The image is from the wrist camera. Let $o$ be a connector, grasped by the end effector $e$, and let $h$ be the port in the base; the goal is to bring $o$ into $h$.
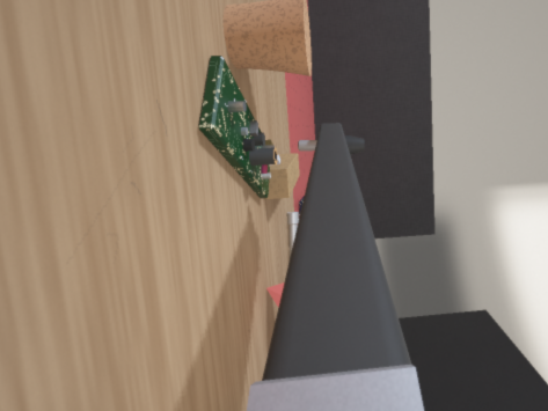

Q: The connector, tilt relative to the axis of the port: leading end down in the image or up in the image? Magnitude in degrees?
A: 2° up

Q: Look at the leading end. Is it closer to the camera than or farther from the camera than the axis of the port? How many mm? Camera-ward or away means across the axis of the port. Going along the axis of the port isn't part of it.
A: Unclear from this view: somewhere between 12.0 mm closer and 1.0 mm farther. A closer look or another angle would help.
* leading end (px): (298, 145)
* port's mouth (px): (275, 156)
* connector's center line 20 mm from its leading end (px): (338, 145)
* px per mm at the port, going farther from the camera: 0.4
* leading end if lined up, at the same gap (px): (299, 154)
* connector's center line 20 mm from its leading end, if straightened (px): (338, 143)
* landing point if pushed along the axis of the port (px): (274, 146)
